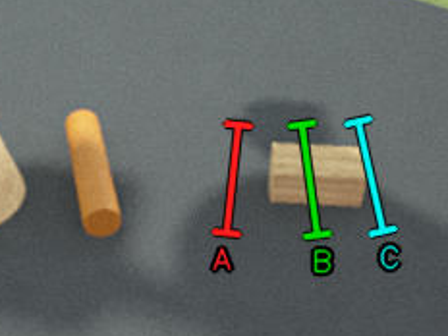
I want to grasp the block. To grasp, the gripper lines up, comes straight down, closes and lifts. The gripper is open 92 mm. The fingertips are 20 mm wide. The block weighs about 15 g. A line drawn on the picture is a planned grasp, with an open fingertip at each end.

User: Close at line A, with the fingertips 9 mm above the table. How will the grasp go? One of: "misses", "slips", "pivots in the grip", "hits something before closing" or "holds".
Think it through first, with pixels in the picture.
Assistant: Open fingertips: (226, 232) and (238, 124)
Way in: clear.
Between the pads: nothing. They close 10 mm to the side of it.
Answer: misses
